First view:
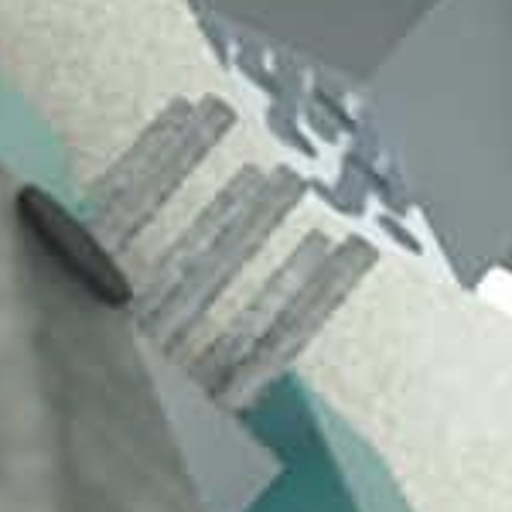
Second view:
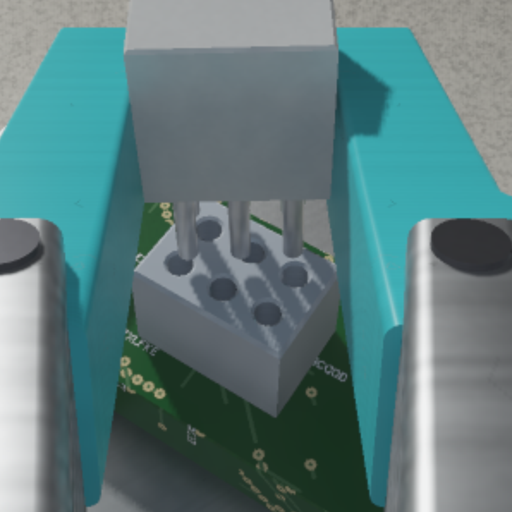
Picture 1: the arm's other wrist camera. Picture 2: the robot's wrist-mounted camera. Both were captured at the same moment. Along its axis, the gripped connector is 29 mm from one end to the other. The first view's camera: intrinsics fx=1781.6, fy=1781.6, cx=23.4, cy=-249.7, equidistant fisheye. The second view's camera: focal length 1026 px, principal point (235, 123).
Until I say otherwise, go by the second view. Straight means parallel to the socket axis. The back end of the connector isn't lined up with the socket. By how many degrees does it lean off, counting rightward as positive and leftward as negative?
-2°
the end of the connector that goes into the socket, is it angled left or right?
right
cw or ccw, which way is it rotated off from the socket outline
ccw
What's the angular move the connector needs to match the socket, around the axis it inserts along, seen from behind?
33 degrees clockwise
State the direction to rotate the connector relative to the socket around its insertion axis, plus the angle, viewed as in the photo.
clockwise, 33°
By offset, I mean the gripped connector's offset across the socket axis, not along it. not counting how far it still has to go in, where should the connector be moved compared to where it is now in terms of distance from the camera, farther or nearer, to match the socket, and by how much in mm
nearer, 3.5 mm
